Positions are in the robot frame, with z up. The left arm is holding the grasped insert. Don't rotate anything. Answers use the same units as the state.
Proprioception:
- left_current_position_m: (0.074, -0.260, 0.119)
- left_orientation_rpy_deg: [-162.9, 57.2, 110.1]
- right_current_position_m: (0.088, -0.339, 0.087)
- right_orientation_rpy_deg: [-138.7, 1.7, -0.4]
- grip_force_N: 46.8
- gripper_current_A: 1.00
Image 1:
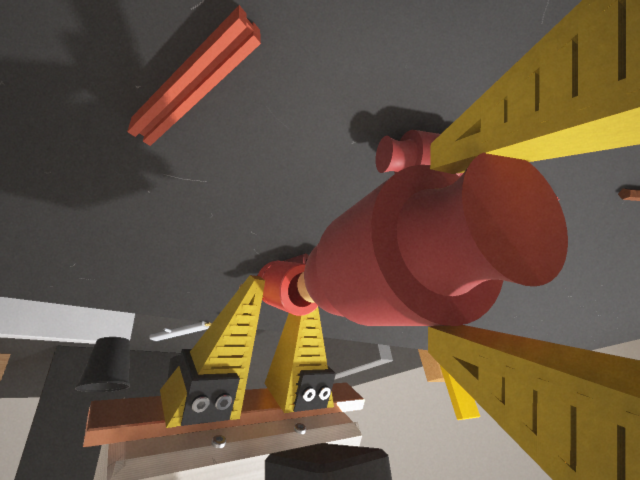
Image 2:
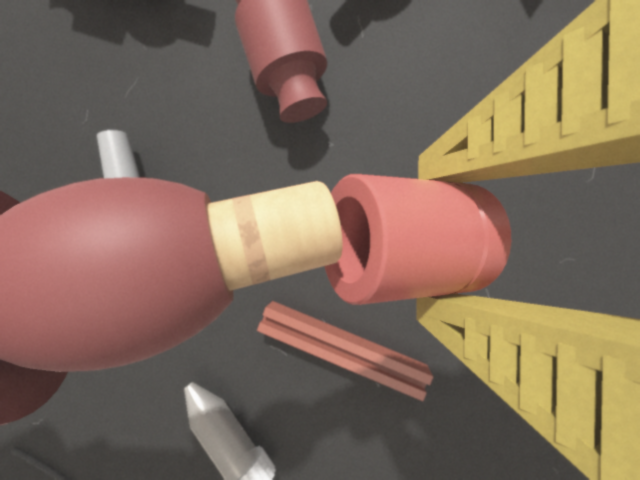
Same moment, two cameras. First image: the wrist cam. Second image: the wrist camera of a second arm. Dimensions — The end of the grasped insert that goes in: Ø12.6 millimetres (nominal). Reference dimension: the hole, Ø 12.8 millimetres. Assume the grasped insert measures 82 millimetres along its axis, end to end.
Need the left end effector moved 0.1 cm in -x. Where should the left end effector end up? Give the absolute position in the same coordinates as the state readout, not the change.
(0.073, -0.260, 0.119)
